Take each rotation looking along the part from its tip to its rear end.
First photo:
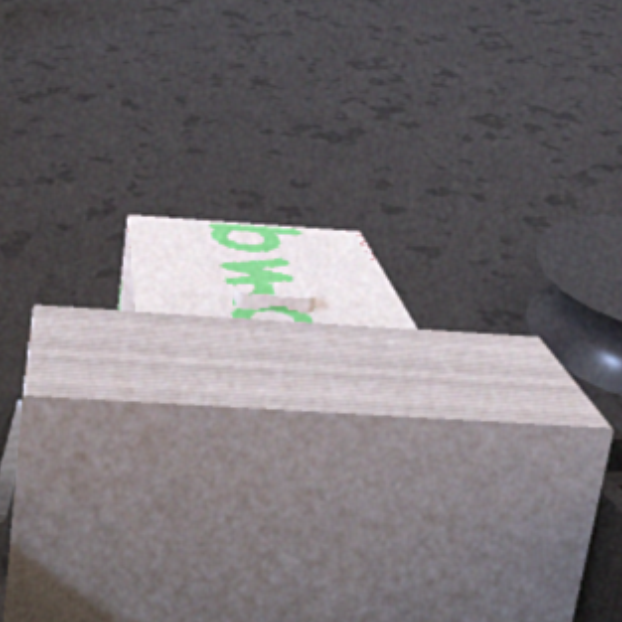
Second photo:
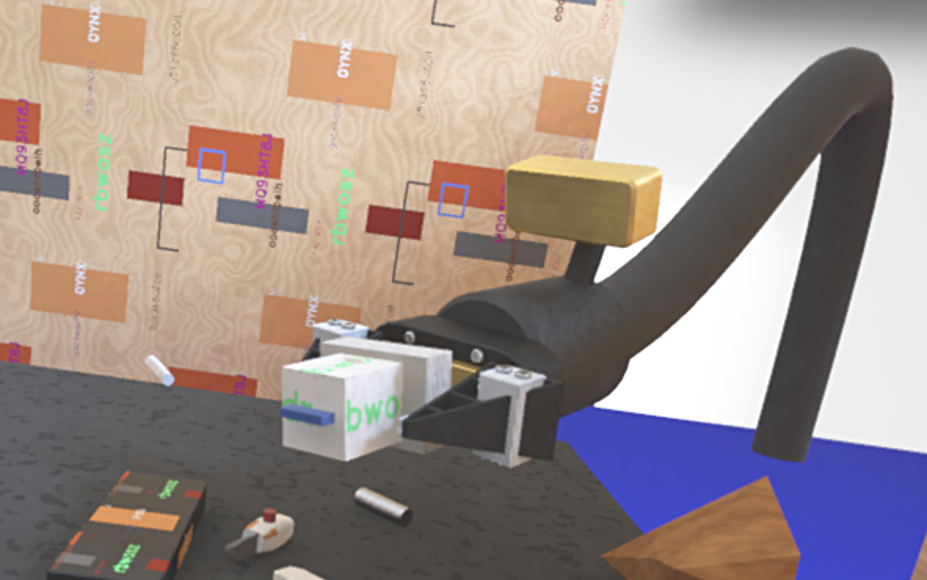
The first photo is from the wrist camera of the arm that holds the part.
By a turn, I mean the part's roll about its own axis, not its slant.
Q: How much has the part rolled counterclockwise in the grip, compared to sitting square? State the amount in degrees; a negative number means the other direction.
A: 6
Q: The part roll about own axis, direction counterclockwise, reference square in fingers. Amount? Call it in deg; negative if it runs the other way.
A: 6
